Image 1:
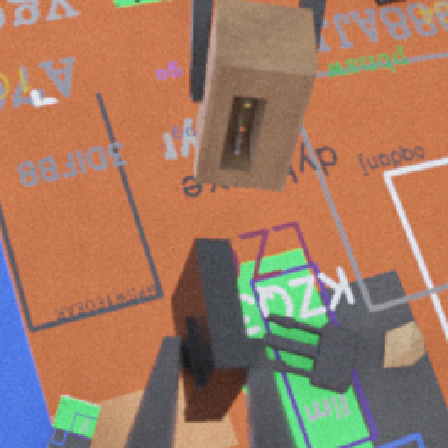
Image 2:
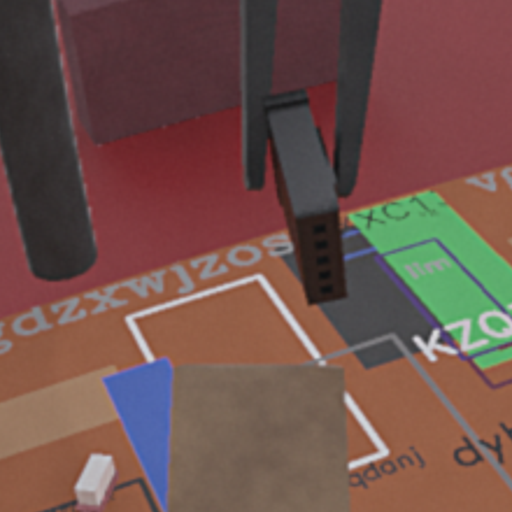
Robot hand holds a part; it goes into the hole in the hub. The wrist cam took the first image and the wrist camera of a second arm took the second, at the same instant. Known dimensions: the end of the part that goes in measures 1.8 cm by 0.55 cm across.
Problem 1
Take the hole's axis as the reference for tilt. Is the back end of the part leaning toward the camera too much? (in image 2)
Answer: No
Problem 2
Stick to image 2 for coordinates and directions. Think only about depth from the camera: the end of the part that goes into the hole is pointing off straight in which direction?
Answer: Toward the camera
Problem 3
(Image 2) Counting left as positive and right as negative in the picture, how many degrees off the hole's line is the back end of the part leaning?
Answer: 10°
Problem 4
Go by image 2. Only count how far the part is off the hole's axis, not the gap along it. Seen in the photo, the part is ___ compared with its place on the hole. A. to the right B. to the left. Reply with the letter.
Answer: A
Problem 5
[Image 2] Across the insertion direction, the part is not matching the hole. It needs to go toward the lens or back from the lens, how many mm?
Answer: Toward the lens, 4 mm.
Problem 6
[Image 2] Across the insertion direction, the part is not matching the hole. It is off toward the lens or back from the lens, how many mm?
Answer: Back from the lens, 4 mm.
